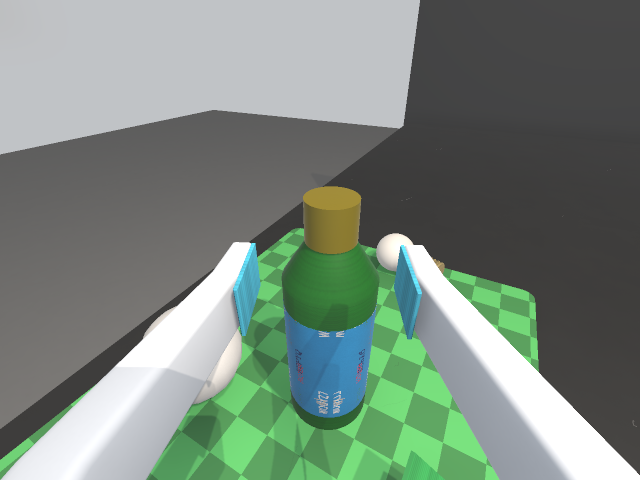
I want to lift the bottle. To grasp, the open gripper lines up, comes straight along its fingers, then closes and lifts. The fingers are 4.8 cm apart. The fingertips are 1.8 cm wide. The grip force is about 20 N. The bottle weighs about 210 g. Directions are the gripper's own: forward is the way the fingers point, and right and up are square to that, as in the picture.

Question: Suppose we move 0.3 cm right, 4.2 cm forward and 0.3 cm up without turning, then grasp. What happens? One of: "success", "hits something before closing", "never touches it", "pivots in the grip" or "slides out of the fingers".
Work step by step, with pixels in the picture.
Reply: Open fingertips: (281, 205) and (386, 207)
Their height above the table: 15.6 cm
Way in: clear.
The fingers overlap it by 0.4 cm from their tips.
They meet a corner or a slope.
That's too steep for friction to hold.
Answer: slides out of the fingers

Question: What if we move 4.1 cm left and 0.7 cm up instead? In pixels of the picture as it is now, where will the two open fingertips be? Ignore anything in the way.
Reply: (136, 245) and (276, 248)

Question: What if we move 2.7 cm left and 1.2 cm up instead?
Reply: (174, 233) and (319, 235)

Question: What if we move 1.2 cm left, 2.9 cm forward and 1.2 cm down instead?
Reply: (247, 247) and (354, 249)

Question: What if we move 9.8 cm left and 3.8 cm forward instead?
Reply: (63, 212) and (166, 213)

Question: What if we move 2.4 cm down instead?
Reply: (264, 314) and (388, 316)

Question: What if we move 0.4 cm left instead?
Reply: (247, 264) and (385, 266)

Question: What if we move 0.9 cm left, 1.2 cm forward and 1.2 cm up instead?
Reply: (235, 217) and (368, 219)

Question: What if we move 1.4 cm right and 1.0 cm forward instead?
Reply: (301, 250) and (430, 252)
